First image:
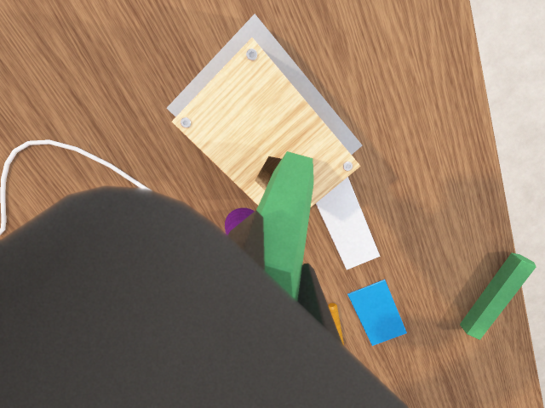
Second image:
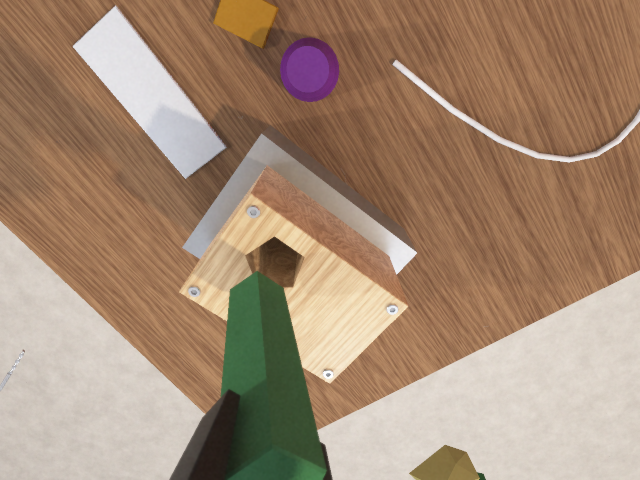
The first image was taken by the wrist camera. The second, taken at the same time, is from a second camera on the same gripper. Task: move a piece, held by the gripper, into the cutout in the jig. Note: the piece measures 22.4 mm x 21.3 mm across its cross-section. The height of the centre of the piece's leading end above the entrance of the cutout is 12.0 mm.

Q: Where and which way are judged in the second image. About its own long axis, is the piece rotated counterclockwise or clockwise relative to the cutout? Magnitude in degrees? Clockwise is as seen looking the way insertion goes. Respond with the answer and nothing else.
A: 2° clockwise
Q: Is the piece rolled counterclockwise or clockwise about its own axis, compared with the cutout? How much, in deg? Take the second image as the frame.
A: 2° clockwise
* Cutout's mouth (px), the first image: (278, 177)
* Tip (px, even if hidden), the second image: (257, 296)
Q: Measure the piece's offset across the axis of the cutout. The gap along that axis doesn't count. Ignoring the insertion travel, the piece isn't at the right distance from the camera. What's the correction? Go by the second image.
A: Bring it closer to the camera.
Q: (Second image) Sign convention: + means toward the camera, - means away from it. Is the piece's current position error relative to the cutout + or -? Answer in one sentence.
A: The error is -.
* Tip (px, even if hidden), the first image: (295, 170)
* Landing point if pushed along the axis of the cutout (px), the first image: (293, 164)
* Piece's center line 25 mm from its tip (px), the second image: (259, 324)
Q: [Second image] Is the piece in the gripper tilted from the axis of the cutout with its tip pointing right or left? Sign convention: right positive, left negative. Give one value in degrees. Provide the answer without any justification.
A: -8
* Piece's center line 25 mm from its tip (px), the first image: (289, 190)
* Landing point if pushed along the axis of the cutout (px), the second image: (260, 282)
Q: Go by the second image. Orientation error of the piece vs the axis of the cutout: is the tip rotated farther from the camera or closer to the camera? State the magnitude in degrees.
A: 9° farther
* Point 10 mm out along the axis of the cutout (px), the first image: (279, 183)
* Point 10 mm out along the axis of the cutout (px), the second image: (272, 275)
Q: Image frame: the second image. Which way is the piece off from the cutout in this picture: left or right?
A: left
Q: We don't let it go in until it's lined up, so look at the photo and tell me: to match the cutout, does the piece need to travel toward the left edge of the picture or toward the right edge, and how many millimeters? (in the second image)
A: Toward the right edge, 4.1 mm
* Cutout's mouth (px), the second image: (275, 265)
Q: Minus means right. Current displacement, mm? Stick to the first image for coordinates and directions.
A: -9.7 mm
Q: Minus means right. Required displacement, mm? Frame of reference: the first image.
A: 9.7 mm
